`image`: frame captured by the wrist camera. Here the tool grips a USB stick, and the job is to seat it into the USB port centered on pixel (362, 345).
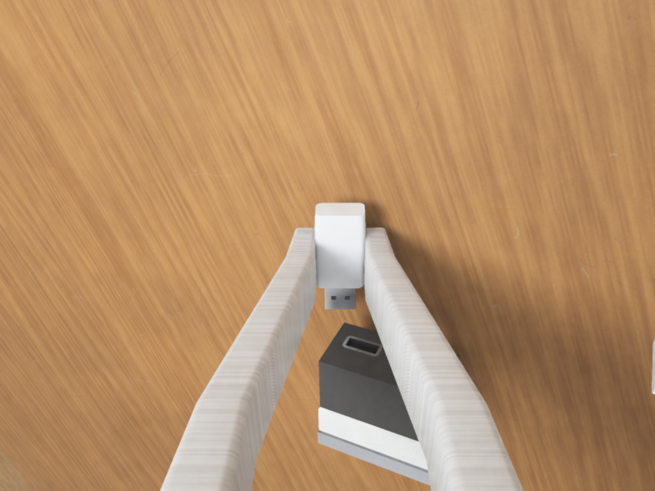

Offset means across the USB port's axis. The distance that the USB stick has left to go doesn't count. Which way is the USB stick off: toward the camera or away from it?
Away from the camera, 13.9 mm.
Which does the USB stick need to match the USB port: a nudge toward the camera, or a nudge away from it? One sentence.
It needs a nudge toward the camera.
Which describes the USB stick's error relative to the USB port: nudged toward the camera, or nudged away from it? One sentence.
It's nudged away from the camera.
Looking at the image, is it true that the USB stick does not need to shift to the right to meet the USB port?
No
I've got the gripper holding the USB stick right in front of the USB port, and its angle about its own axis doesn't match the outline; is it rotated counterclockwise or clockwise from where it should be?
It's rotated 24° counterclockwise from where it should be.
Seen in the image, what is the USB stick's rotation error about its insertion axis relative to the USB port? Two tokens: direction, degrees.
anticlockwise 24
